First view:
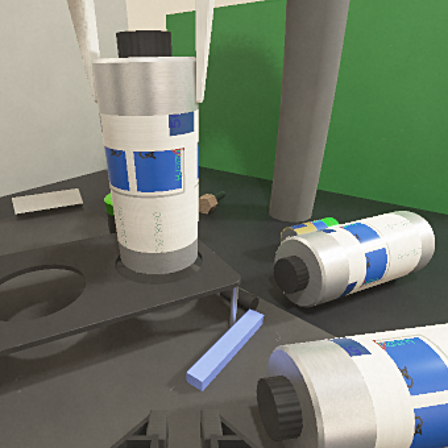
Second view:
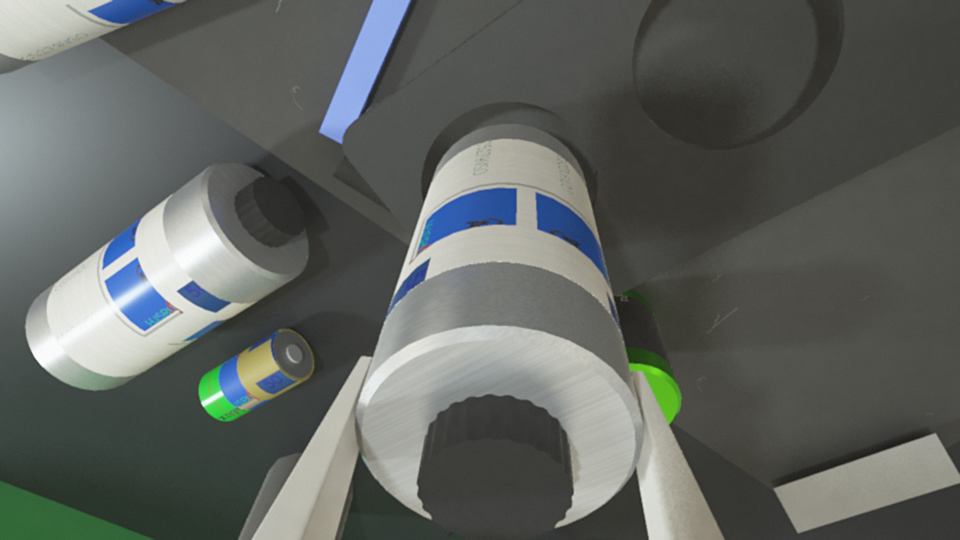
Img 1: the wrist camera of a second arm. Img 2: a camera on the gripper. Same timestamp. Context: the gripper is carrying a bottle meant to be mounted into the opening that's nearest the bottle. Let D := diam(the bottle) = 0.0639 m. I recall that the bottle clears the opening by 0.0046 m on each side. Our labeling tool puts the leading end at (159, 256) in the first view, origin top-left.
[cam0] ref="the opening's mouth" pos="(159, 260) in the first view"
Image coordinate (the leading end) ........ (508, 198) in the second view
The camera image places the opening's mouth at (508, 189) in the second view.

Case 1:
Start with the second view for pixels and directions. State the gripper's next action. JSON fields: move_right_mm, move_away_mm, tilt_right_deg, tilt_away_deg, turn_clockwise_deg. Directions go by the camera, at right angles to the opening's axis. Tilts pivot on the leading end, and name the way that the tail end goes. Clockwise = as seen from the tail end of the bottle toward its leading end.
{"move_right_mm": 0.0, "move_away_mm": -2.7, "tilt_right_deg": 0, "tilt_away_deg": 0, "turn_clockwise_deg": 0}
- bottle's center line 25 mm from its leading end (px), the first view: (157, 228)
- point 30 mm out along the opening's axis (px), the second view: (507, 221)
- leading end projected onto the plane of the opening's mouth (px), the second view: (508, 195)
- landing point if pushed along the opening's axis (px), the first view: (159, 258)
